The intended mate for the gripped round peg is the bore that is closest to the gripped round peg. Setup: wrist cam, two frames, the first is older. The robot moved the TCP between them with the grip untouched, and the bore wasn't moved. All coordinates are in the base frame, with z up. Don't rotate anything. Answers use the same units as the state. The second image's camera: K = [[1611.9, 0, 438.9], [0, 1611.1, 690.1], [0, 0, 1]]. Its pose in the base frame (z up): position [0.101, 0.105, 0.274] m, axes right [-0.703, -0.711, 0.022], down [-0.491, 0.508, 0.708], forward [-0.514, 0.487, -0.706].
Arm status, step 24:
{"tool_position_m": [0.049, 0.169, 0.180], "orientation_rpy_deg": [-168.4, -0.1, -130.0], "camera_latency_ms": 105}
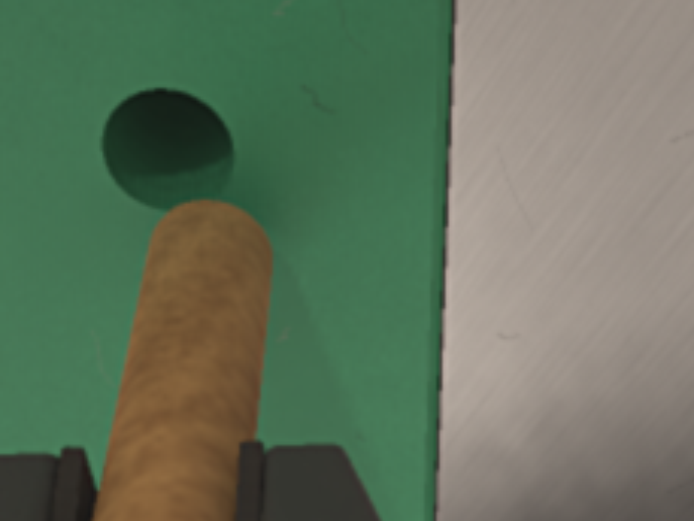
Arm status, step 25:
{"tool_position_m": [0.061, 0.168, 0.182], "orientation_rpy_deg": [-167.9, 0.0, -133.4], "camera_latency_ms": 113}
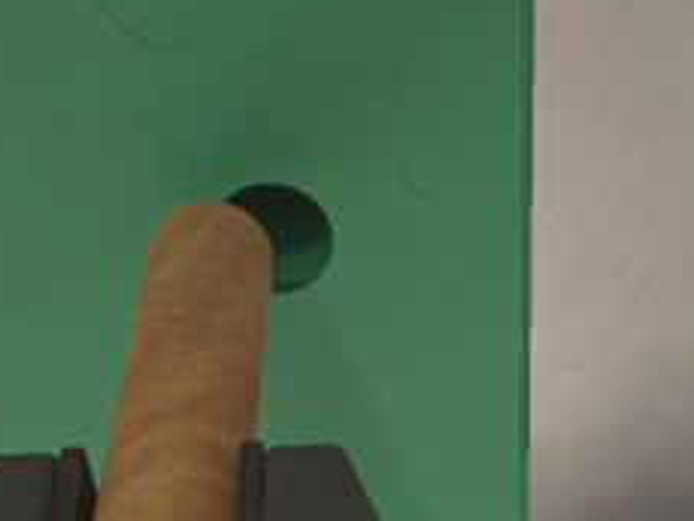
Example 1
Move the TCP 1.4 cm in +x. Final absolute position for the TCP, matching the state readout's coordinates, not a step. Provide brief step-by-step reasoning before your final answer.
Now at [0.061, 0.168, 0.182]
Move by [0.014, 0.000, 0.000]
x: 0.061 + 0.014 = 0.075
y: 0.168 + 0.000 = 0.168
z: 0.182 + 0.000 = 0.182
Answer: [0.075, 0.168, 0.182]
